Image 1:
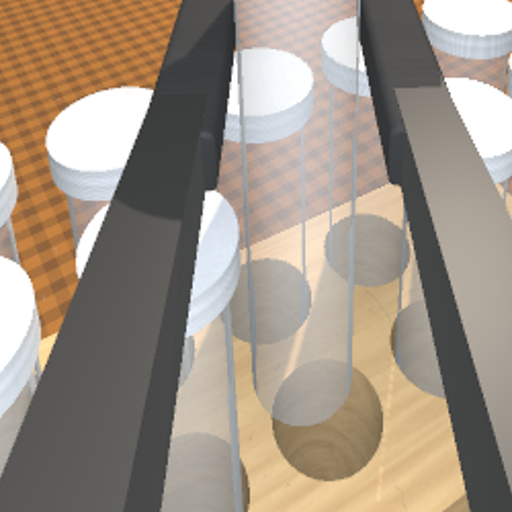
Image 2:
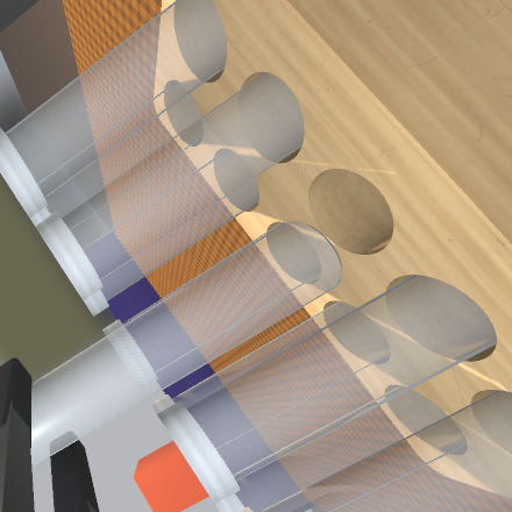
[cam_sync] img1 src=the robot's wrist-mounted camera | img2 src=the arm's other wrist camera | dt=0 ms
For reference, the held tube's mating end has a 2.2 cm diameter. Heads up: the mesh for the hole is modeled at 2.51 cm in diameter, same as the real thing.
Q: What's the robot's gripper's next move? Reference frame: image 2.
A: Shift the held tube 4.1 mm toward the top of the picture and 4.1 mm nearer to the camera. Then push it straight in.
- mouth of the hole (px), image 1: [327, 415]
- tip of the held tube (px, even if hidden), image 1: [302, 374]
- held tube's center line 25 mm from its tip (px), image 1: [301, 291]
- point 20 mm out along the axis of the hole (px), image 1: [327, 351]
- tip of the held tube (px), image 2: [310, 254]
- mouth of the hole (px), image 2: [346, 213]
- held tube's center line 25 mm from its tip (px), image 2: [227, 305]
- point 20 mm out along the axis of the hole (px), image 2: [275, 258]
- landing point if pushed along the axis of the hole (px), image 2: [347, 231]
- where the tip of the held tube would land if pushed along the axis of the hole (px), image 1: [302, 406]
